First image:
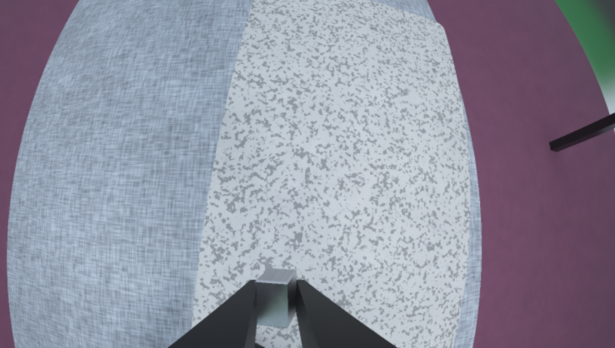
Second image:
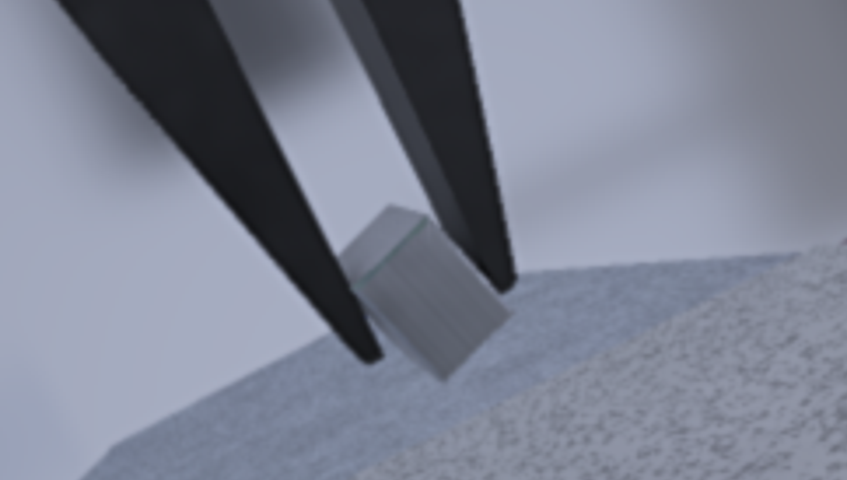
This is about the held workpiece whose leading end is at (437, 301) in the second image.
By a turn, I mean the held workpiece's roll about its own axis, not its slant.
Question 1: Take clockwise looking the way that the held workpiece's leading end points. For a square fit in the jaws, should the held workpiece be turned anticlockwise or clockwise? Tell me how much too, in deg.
Anticlockwise, 17 degrees
